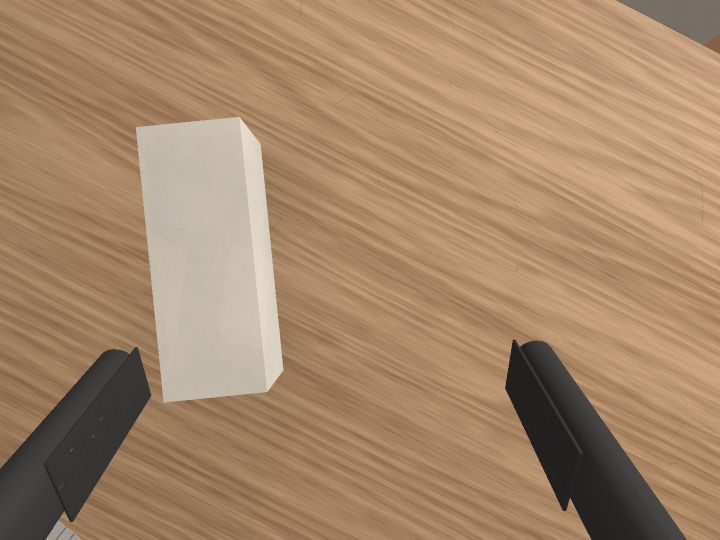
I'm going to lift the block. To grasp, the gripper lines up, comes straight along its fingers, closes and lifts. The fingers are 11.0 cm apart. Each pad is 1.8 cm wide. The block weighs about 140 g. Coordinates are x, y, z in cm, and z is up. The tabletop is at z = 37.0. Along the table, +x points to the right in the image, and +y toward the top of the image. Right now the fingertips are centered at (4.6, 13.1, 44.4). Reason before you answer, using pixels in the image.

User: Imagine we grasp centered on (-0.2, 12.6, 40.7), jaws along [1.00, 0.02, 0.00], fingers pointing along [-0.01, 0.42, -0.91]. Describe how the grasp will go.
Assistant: Open fingertips: (69, 362) and (352, 355)
Their height above the table: 3.7 cm
Way in: clear.
The fingers overlap it by 0.4 cm from their tips.
Width at the pads: 4.0 cm
Once gripped, the pads press on it about 5° from head-on.
Weight: about 140 g
Center of mass: (216, 260)
The pads can hold that.
Answer: It's held firmly, and lifts cleanly.
